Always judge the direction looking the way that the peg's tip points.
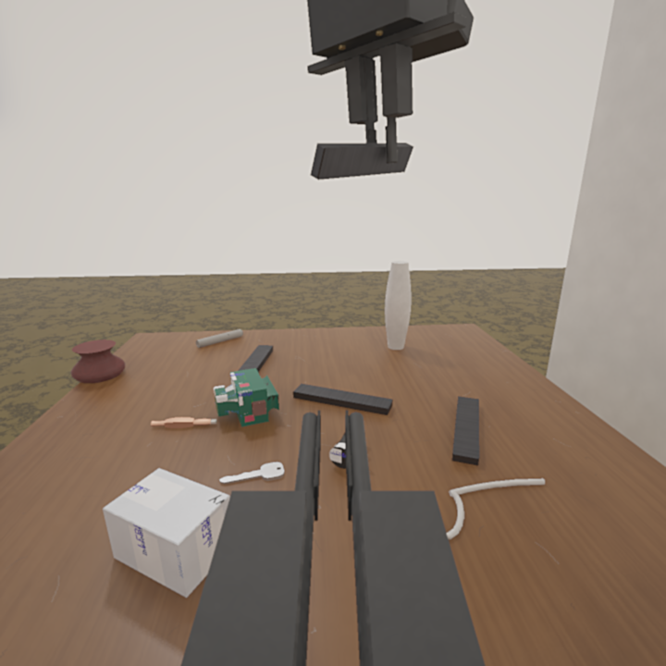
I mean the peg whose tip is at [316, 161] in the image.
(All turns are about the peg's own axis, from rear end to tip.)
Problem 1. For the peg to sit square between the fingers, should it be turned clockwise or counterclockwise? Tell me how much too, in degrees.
clockwise, 27°

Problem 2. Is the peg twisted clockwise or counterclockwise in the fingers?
counterclockwise
